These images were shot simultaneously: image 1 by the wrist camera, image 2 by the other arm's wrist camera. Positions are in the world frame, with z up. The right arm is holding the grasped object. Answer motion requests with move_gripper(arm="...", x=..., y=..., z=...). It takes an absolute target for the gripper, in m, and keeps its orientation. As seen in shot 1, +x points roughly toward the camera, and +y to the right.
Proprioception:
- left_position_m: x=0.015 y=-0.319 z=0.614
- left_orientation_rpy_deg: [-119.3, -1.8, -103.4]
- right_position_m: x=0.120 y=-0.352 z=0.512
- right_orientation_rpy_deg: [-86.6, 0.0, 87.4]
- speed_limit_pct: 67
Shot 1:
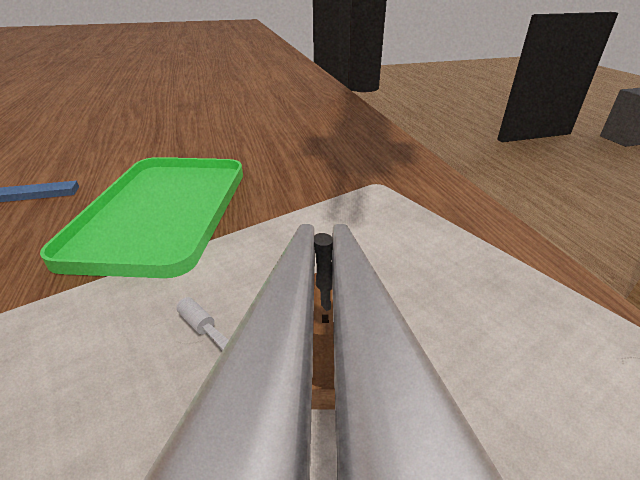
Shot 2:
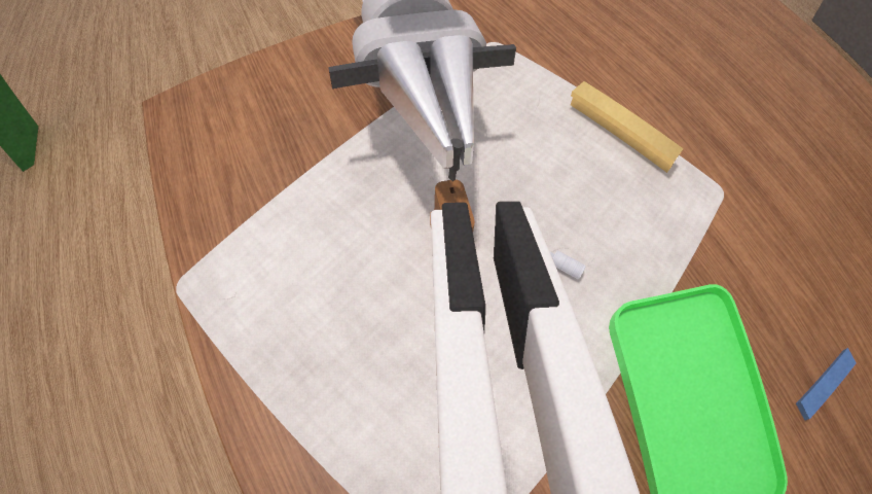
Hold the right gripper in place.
move_gripper(arm="right", x=0.120, y=-0.352, z=0.512)

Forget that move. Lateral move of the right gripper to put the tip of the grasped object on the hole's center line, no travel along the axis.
move_gripper(arm="right", x=0.118, y=-0.352, z=0.512)
